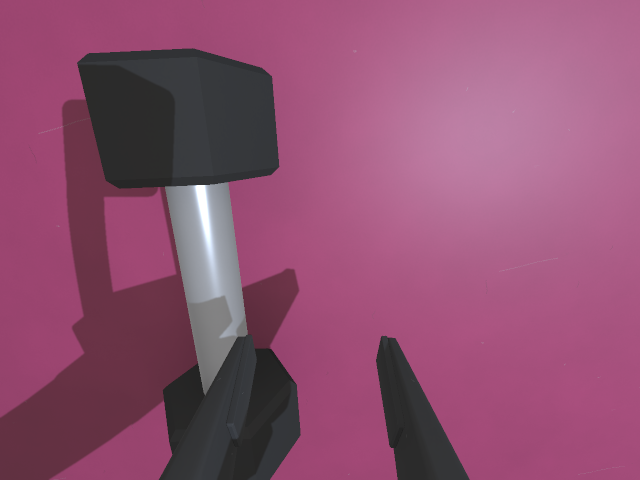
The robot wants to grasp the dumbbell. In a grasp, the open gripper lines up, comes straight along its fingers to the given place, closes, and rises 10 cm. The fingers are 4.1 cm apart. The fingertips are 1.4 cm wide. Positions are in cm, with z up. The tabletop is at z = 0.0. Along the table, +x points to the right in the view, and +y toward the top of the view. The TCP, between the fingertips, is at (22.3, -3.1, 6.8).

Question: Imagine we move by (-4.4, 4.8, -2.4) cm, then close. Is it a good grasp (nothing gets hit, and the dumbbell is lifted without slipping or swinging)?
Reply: No
